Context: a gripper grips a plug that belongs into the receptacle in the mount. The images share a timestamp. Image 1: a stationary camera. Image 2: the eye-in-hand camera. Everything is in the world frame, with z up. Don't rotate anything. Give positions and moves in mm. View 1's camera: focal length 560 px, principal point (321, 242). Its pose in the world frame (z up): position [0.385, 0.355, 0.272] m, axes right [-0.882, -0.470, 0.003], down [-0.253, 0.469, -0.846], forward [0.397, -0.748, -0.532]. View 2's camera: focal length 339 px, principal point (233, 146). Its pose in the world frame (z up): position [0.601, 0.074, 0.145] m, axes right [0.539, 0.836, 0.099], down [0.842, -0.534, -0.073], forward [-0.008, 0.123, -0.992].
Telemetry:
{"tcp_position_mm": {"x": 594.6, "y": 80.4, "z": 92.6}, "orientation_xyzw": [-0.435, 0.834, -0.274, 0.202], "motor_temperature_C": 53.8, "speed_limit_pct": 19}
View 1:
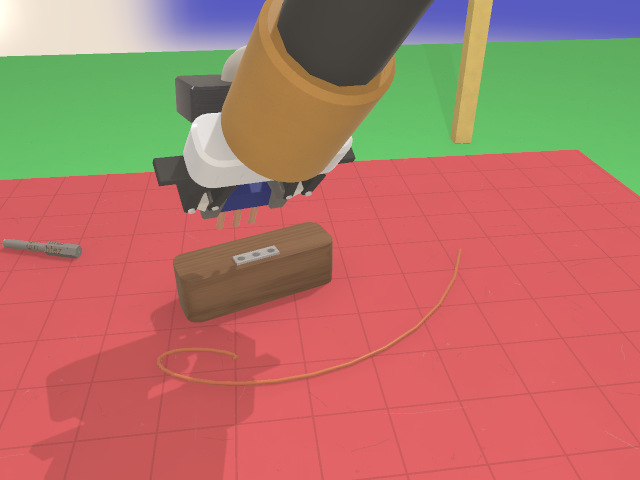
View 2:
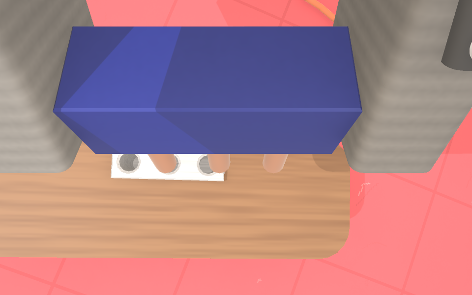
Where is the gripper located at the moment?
{"x": 594.6, "y": 80.4, "z": 92.6}
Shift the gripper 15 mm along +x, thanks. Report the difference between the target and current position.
{"x": 15.0, "y": 0.0, "z": 0.0}
